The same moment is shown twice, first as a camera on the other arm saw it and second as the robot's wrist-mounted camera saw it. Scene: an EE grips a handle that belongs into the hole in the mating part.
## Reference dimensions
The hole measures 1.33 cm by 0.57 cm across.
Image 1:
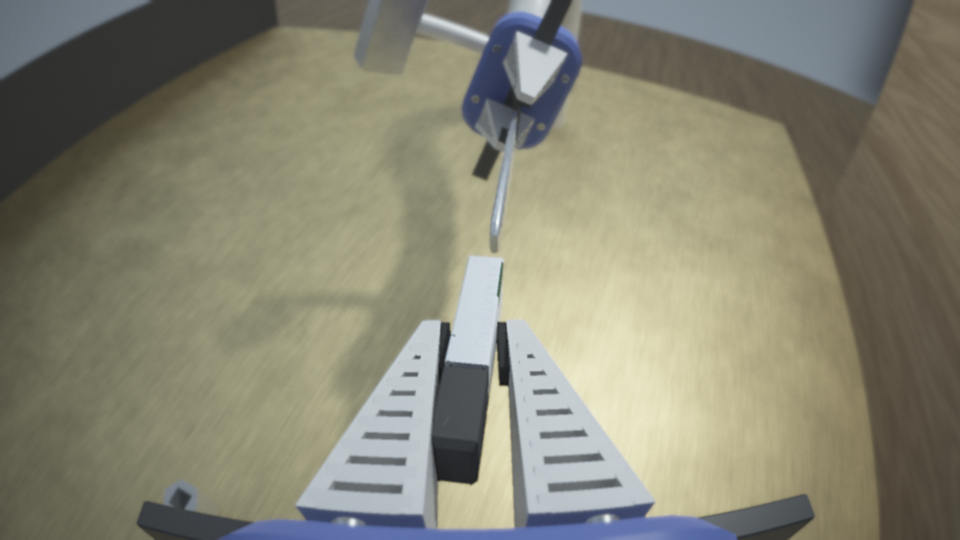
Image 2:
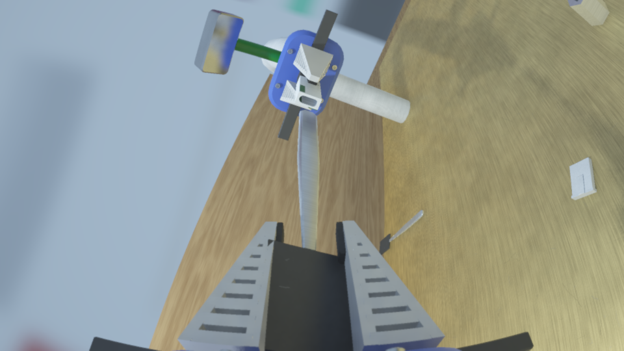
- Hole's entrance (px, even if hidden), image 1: (485, 282)
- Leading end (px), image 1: (494, 244)
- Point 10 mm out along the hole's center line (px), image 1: (489, 259)
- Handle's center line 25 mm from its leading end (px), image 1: (501, 202)
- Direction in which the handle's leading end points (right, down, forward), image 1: [-0.12, 0.61, -0.78]
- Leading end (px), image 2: (308, 112)
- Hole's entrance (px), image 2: (308, 101)
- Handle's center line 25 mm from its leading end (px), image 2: (308, 130)
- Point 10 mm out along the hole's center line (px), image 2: (308, 106)
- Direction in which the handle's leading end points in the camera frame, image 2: [-0.01, -0.58, 0.81]
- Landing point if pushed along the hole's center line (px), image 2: (308, 101)
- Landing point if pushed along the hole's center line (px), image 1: (487, 282)
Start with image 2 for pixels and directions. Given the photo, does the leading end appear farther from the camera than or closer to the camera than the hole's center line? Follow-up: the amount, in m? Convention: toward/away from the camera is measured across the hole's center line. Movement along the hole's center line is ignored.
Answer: 0.0005 m farther
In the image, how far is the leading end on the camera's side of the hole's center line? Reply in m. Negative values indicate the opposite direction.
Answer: -0.0005
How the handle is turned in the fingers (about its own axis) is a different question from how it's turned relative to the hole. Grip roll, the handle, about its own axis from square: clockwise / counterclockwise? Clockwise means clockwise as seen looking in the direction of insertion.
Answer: Clockwise
